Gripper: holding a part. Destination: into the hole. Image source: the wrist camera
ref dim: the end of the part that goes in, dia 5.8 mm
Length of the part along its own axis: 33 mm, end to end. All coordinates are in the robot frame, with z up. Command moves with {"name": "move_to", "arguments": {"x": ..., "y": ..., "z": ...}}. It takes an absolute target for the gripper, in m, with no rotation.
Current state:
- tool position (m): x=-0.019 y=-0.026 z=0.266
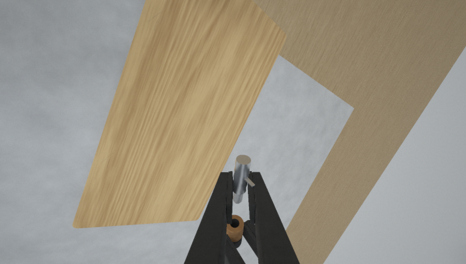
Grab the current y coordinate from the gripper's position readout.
-0.026 m
